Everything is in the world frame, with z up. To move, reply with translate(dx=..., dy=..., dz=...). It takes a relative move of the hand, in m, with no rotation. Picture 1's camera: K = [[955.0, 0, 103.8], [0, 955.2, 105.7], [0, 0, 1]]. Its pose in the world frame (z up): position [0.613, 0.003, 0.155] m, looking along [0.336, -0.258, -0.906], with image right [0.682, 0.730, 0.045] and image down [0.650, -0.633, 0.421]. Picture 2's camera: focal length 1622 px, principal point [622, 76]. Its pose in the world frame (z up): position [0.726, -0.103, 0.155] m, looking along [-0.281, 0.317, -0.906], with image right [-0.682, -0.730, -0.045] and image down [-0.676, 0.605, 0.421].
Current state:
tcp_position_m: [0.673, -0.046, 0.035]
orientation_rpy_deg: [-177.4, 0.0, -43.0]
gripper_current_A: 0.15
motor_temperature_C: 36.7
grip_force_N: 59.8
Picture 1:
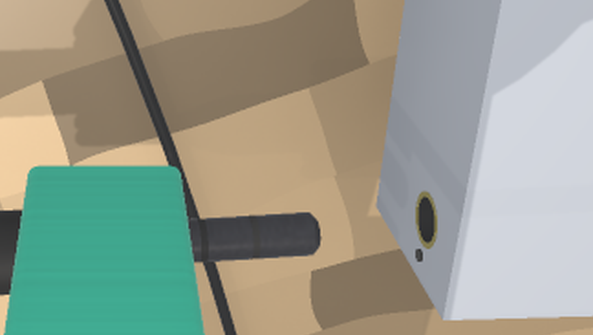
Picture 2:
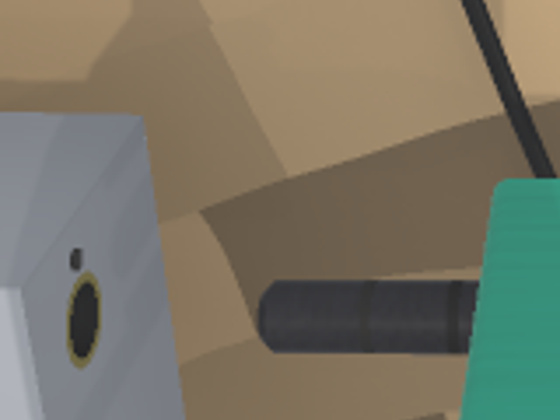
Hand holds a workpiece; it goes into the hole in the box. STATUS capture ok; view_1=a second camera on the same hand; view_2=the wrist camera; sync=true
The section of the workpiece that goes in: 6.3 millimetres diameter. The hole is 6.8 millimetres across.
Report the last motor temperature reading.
36.7 C

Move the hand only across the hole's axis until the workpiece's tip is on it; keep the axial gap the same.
translate(dx=-0.001, dy=0.001, dz=-0.001)

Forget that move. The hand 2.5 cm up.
translate(dx=0.000, dy=0.000, dz=0.025)
